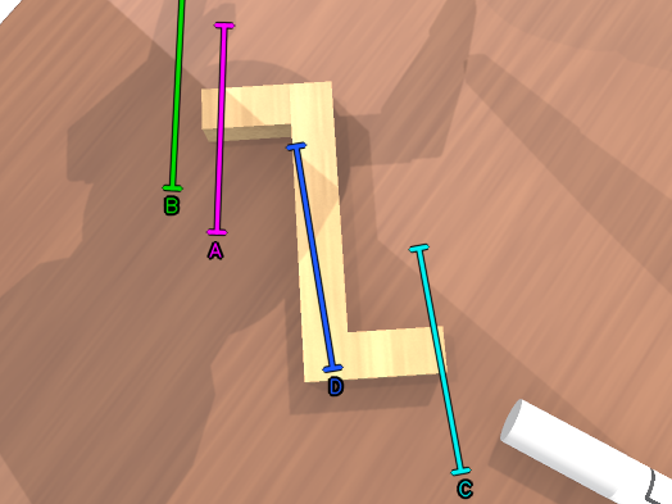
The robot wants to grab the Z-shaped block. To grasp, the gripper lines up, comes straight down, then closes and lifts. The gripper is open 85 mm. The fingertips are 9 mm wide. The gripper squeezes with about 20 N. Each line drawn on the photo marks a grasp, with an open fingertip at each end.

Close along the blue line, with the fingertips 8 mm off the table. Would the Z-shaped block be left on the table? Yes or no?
Yes
